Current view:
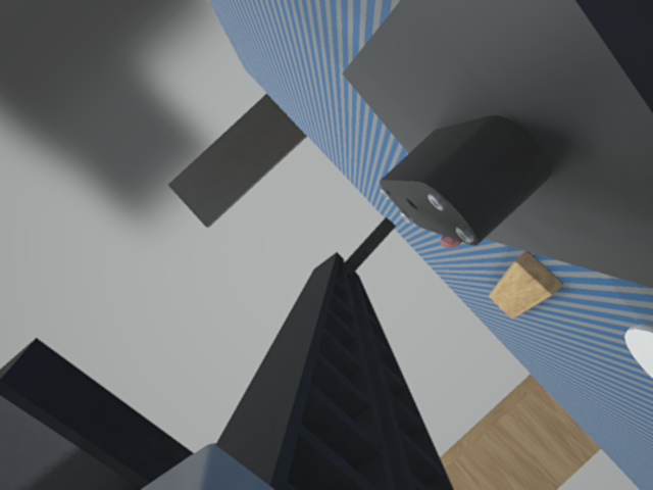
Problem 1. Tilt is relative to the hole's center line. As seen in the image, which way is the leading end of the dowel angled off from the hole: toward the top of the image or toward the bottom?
top

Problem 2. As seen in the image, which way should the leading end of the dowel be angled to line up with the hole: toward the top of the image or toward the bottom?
bottom

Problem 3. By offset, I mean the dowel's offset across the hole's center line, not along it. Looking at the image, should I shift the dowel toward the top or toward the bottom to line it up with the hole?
Shift it toward the bottom of the image.

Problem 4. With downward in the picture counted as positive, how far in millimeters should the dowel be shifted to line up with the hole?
+0.6 mm
